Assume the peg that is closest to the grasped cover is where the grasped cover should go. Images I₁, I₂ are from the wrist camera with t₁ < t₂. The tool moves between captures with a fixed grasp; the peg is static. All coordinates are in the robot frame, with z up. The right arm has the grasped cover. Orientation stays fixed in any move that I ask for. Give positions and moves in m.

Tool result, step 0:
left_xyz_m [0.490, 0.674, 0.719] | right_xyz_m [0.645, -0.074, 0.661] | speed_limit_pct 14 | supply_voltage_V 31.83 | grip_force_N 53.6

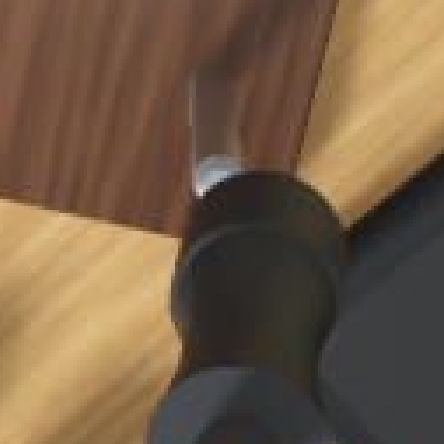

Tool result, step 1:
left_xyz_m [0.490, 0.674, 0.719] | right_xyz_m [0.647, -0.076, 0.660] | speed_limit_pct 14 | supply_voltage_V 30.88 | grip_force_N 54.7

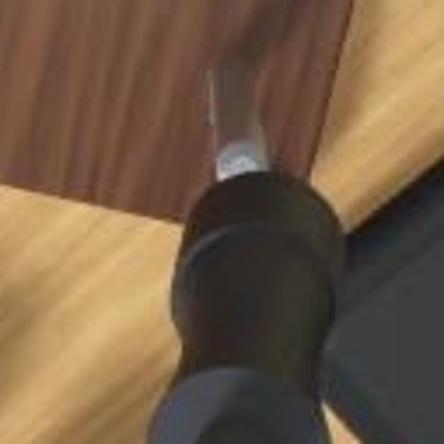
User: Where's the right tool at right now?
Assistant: [0.647, -0.076, 0.660]
